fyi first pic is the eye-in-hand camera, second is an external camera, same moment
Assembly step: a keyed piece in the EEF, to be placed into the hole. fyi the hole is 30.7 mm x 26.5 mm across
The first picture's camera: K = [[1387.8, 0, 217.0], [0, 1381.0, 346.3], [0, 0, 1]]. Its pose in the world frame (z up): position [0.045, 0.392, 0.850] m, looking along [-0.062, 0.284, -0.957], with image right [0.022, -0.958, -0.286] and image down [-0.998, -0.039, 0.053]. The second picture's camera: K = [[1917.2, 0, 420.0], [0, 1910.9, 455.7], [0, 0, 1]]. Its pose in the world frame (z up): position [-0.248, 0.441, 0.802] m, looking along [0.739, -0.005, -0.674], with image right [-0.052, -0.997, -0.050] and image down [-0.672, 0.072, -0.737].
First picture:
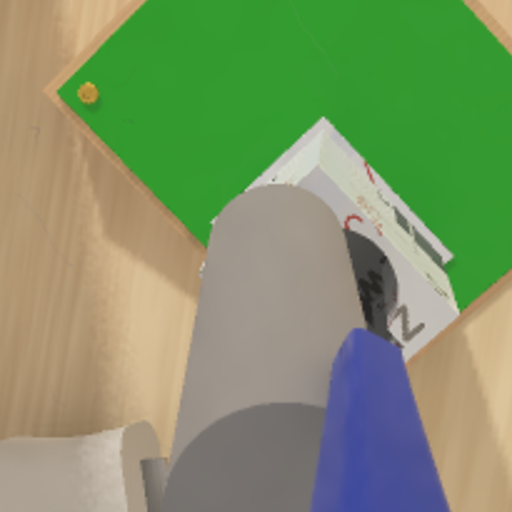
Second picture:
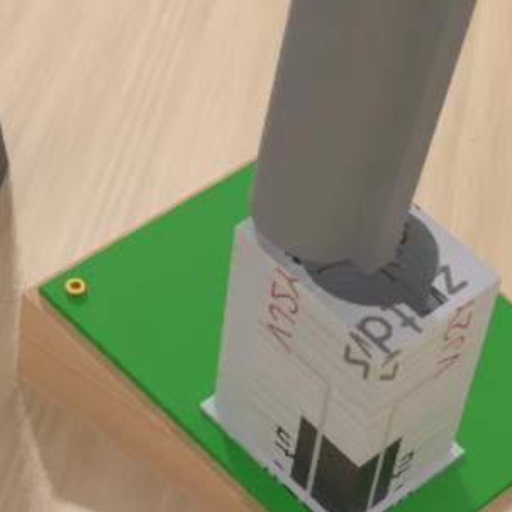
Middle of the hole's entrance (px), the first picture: (328, 295)
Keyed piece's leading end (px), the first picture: (277, 251)
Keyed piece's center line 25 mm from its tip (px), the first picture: (277, 286)
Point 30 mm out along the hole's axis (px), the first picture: (325, 336)
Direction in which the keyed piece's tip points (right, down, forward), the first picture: [0.03, -0.30, 0.95]
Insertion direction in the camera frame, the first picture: [0.09, -0.27, 0.96]
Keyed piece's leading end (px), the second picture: (317, 208)
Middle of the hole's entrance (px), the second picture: (369, 251)
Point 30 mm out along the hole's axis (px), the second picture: (393, 135)
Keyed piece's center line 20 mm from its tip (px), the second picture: (337, 134)
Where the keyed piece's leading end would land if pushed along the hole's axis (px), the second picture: (317, 212)
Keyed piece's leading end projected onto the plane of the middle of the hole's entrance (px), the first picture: (277, 250)
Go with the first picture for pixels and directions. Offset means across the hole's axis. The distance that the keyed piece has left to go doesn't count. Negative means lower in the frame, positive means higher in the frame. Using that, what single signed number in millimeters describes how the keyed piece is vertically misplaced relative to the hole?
+9 mm
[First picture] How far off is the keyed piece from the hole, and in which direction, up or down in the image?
9 mm up
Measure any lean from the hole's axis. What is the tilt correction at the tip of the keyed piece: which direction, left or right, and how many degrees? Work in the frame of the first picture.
Right, 3.2°
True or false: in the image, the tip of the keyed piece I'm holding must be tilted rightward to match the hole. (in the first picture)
True
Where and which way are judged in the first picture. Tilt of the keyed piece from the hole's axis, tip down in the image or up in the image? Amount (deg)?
1.9° up
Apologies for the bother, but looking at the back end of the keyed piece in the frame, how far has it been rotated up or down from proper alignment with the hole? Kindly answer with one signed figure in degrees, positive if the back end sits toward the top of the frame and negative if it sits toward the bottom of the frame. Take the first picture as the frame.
-1.9°
